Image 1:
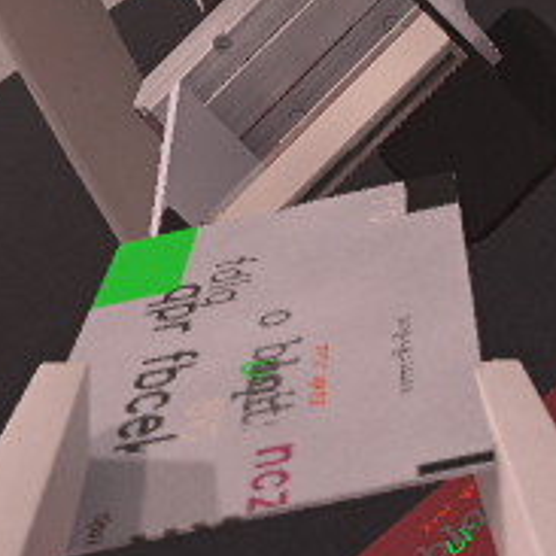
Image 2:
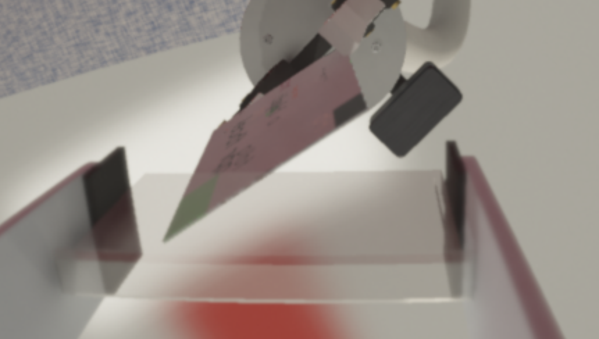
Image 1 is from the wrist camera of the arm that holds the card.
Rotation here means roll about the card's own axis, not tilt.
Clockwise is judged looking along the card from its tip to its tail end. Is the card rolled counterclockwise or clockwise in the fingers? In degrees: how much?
Clockwise, 14°

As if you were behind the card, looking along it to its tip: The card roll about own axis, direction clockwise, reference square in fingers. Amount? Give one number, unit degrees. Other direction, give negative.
-14

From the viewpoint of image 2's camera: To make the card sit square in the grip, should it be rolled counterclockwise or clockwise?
Counterclockwise
